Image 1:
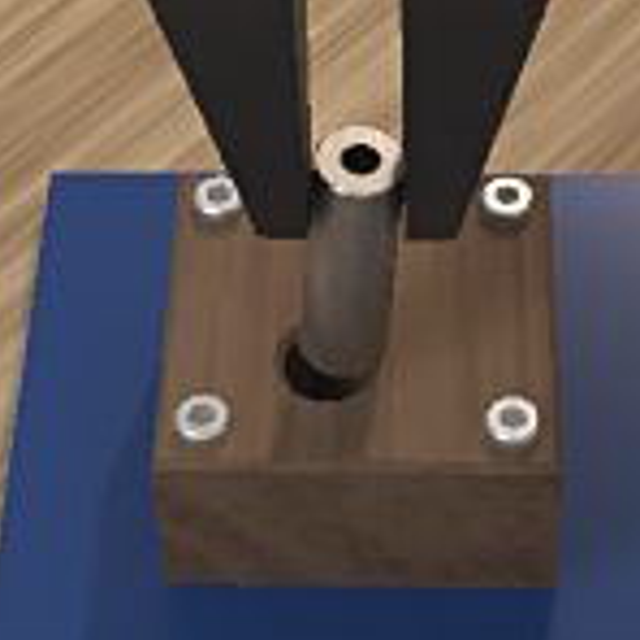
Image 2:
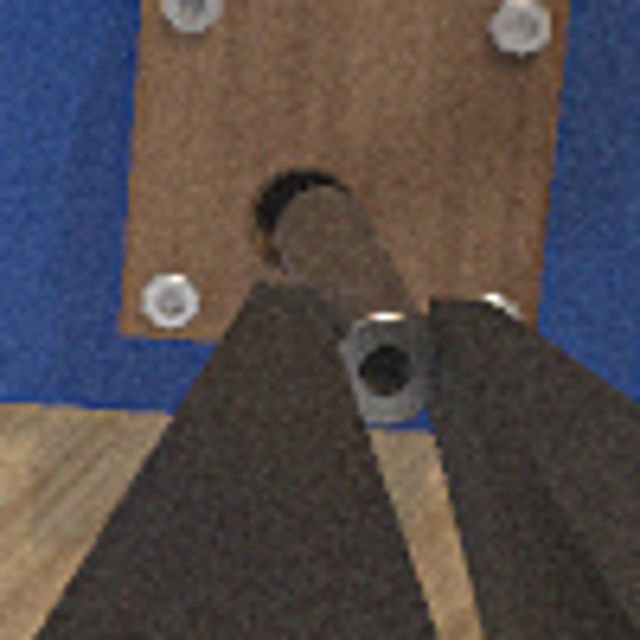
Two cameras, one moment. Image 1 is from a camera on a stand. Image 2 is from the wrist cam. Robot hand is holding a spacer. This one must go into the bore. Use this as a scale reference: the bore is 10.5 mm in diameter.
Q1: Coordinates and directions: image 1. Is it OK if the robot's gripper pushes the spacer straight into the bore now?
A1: No. Swing the spacer's back end 4.9° left, pivoting on its tip. Shift the spacer 1.9 mm left. Then push it straight in.
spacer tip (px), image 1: (342, 341)
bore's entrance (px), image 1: (327, 359)
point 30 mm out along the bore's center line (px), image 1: (319, 184)
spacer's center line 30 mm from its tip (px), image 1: (360, 165)
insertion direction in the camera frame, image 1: [0.03, 0.74, 0.67]
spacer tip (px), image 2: (323, 232)
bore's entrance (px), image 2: (303, 221)
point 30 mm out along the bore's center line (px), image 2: (329, 347)
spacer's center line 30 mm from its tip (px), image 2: (383, 365)
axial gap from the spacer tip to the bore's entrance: 3.1 mm
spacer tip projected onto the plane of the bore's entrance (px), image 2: (320, 221)
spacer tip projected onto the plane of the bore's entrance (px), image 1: (343, 358)

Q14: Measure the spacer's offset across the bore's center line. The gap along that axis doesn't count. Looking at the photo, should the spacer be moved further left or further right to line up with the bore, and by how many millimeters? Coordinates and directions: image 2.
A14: Further left, 1.8 mm

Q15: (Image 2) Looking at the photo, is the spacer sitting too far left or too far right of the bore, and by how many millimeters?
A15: Too far right, 1.8 mm
